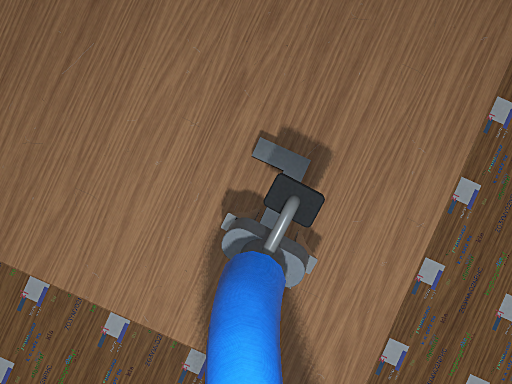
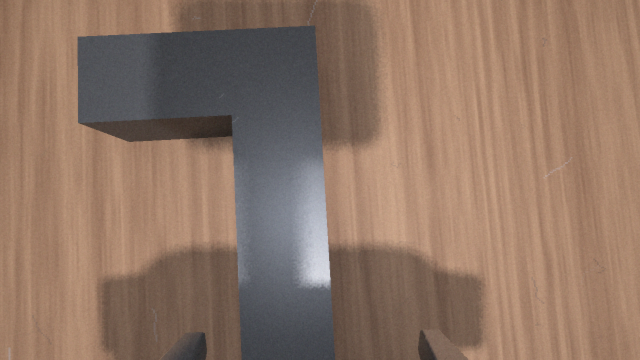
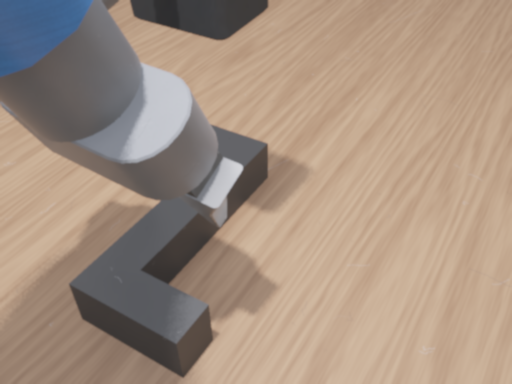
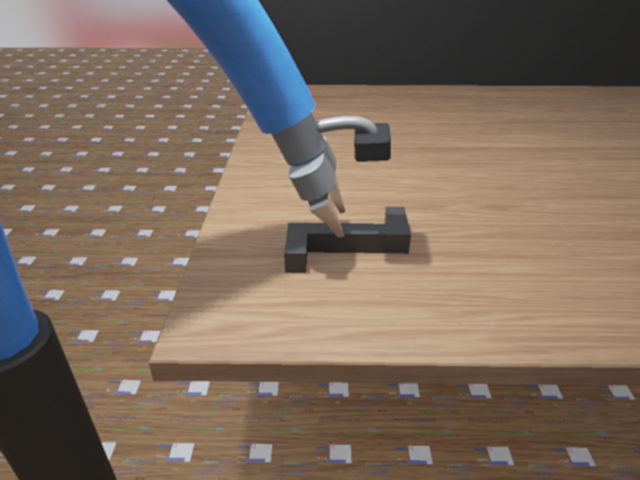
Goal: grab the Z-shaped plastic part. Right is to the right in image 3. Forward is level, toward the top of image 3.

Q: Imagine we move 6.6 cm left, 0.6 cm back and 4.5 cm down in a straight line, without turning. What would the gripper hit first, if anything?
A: The Z-shaped plastic part
